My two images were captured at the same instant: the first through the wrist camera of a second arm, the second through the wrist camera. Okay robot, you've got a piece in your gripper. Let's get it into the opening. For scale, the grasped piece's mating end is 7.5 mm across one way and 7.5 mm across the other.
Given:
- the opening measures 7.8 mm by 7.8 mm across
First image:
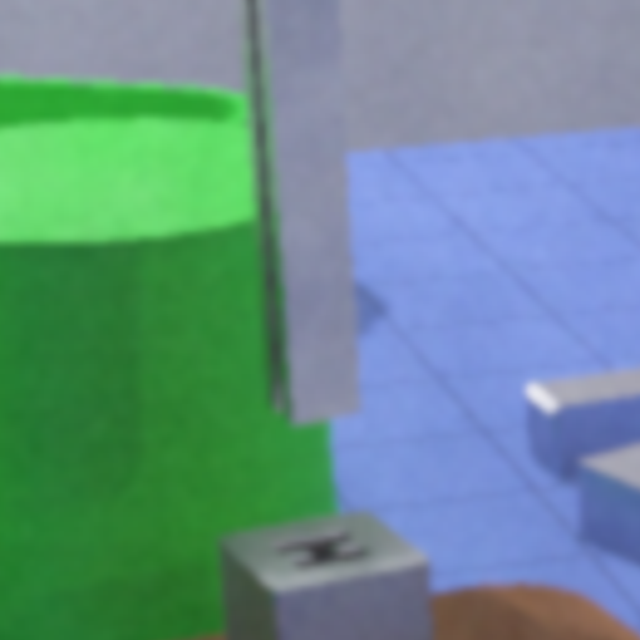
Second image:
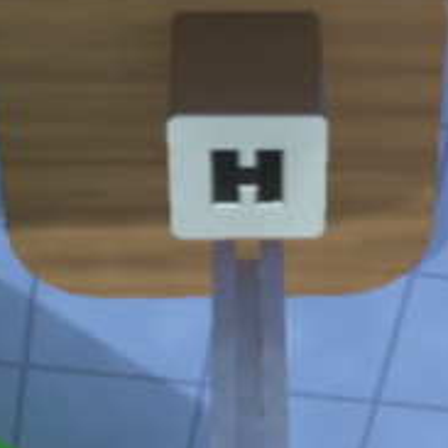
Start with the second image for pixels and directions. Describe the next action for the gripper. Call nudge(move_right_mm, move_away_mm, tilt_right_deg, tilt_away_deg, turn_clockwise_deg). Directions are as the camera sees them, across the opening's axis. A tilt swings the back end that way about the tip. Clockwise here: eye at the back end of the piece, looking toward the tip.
nudge(0.1, 0.0, 0, 0, 0)
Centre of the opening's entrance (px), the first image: [322, 548]
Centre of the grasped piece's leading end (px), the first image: [313, 409]
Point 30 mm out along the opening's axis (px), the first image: [305, 268]
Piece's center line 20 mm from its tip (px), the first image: [301, 215]
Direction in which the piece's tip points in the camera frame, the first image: [0.01, 0.87, 0.49]
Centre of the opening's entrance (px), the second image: [247, 178]
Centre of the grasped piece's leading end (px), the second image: [248, 266]
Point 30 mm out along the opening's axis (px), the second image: [250, 361]
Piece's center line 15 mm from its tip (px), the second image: [249, 363]
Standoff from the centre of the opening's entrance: 15.3 mm
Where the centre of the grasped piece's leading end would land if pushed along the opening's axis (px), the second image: [247, 178]
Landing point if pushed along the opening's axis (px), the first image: [322, 548]
